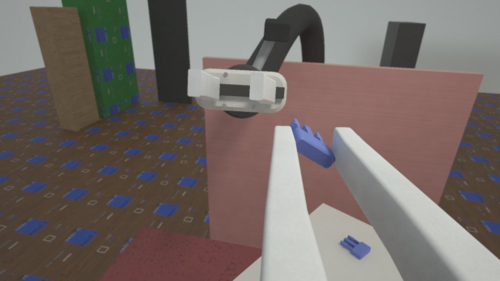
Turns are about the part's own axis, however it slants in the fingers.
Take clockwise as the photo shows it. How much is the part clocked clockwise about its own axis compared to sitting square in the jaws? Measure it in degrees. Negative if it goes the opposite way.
32
